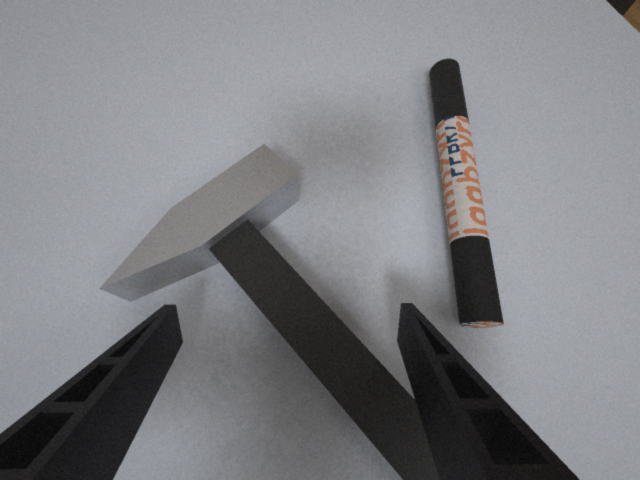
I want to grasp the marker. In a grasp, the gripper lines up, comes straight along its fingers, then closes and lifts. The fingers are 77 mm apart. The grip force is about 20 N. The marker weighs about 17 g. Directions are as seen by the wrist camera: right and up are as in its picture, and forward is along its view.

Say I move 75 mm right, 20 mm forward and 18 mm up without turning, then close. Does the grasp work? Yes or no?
Yes

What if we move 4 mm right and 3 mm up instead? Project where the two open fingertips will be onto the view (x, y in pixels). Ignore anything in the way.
(190, 315) and (409, 314)

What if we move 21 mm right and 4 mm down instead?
(238, 335) and (457, 333)

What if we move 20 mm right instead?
(236, 323) and (455, 322)

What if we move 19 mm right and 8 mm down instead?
(234, 346) and (453, 345)

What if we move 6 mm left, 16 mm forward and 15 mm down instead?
(182, 352) and (375, 350)

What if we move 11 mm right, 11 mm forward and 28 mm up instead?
(219, 243) and (419, 242)

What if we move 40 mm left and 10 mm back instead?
(40, 331) and (281, 330)
